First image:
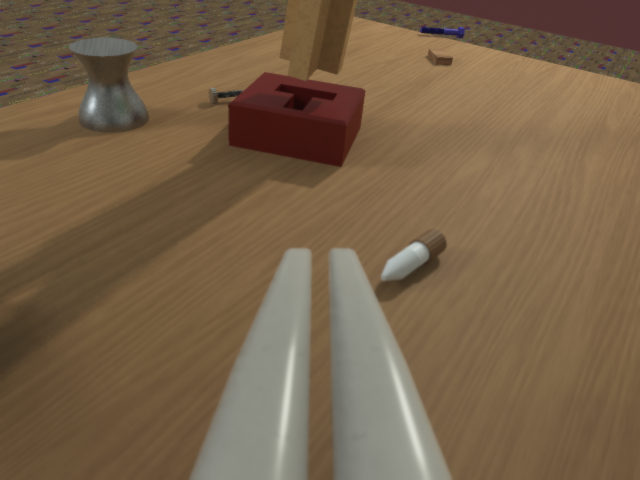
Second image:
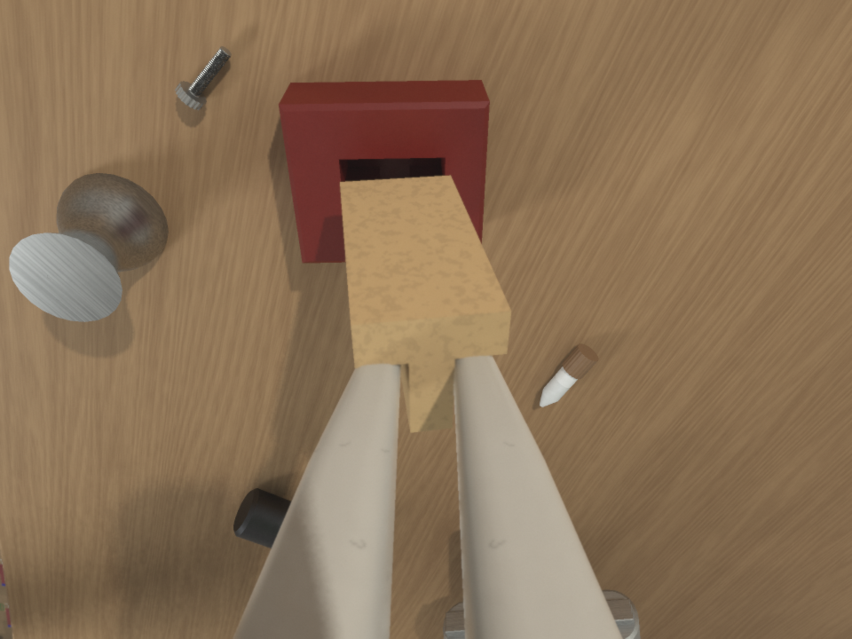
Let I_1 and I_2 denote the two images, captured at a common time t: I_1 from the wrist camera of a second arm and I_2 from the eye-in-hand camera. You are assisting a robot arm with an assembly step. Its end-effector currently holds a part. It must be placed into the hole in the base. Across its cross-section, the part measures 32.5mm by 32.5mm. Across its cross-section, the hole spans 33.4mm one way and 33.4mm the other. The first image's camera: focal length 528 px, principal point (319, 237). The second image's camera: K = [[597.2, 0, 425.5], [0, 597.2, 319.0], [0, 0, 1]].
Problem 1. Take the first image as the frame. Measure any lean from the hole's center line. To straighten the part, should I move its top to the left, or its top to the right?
Top to the left

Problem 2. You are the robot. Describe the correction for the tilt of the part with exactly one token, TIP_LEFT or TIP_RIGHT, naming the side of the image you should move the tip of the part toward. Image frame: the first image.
TIP_RIGHT

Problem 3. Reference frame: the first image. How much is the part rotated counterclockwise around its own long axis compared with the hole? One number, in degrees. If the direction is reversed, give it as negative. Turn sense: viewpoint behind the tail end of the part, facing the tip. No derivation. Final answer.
0

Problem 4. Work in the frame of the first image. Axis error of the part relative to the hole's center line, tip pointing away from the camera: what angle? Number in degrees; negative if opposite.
+2
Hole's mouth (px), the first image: (301, 98)
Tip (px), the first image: (305, 69)
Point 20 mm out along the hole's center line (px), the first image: (303, 61)
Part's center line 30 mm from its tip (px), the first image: (316, 9)
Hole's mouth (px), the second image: (394, 207)
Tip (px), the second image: (397, 228)
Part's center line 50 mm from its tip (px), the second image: (419, 325)
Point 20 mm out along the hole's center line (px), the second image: (393, 236)
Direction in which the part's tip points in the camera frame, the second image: [-0.15, -0.59, 0.79]
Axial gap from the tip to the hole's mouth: 15.9 mm
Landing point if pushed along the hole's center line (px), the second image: (397, 205)
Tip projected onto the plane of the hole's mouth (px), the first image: (303, 98)
